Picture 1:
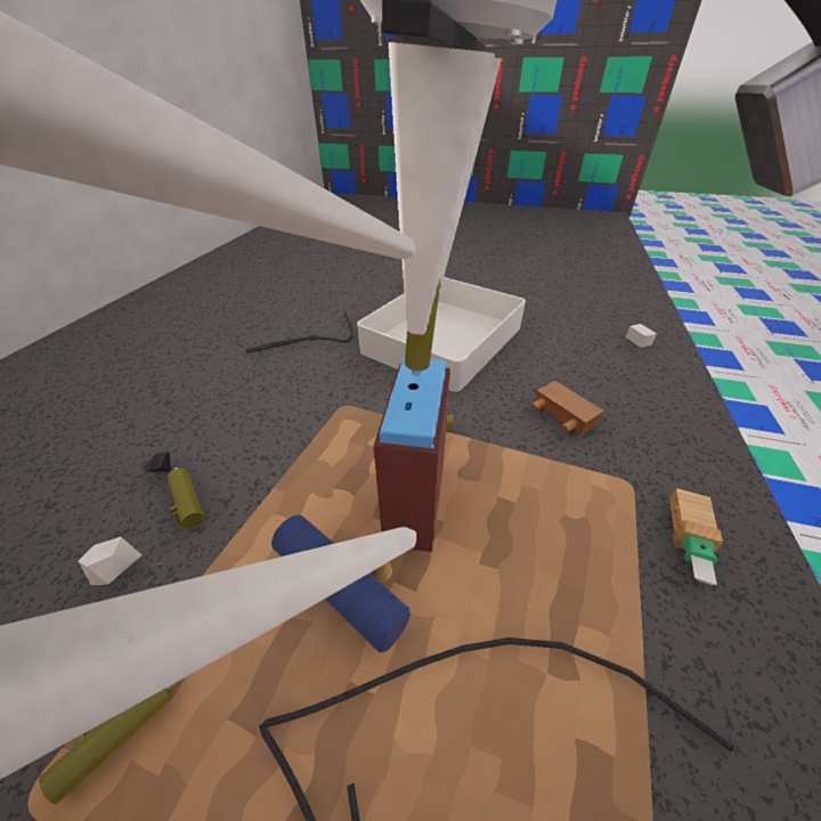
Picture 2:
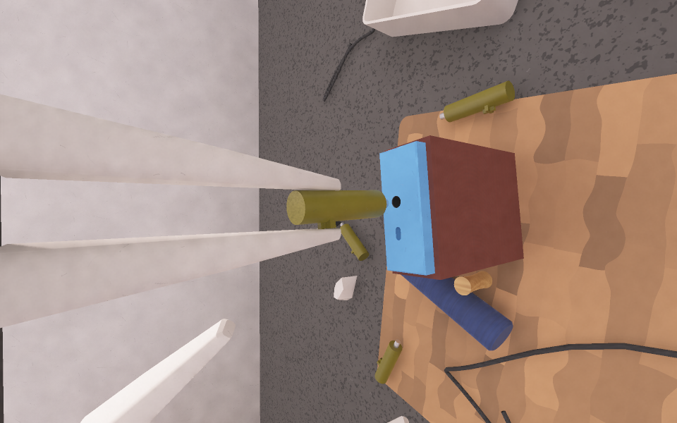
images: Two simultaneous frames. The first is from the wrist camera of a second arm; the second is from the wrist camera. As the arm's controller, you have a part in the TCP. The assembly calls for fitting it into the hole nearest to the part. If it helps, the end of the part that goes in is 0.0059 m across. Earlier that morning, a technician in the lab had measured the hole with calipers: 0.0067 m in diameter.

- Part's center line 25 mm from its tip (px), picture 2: x=353, y=204

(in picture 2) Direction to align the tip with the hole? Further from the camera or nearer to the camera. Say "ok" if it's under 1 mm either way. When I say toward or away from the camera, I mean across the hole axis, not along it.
Further

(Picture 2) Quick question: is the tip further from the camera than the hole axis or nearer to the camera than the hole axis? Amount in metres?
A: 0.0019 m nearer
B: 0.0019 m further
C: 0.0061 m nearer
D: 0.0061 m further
A

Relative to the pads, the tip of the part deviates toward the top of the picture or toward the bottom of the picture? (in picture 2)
Up

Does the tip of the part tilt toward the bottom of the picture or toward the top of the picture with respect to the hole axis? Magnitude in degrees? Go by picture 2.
2 degrees up

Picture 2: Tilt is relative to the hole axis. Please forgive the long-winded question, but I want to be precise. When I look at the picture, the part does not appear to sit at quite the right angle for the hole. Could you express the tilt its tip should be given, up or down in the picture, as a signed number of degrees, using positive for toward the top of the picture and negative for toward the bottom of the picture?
-2°
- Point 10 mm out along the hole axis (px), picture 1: x=413, y=373
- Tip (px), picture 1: x=416, y=373
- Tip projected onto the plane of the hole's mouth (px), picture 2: x=398, y=203
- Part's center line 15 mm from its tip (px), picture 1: x=418, y=353
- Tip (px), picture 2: x=384, y=203

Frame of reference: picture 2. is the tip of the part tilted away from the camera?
yes

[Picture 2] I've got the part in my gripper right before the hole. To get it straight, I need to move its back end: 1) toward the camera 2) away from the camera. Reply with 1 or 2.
2
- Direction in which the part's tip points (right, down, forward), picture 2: [0.76, -0.05, 0.65]
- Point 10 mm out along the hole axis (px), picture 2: x=384, y=201
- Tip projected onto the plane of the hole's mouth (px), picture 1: x=416, y=387
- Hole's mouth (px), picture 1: x=413, y=386
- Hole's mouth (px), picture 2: x=396, y=201
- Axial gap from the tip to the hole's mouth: 0.0112 m
